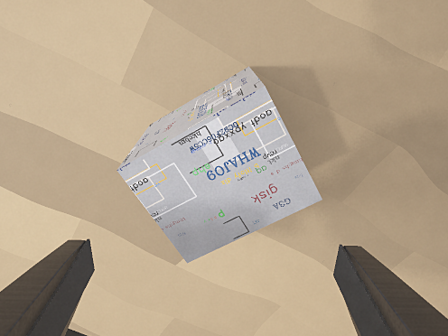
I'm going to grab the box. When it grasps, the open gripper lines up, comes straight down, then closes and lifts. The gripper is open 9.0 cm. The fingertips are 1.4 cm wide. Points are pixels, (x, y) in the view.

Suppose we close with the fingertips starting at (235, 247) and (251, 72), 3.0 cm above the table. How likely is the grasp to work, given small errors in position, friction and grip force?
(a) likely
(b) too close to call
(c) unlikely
b
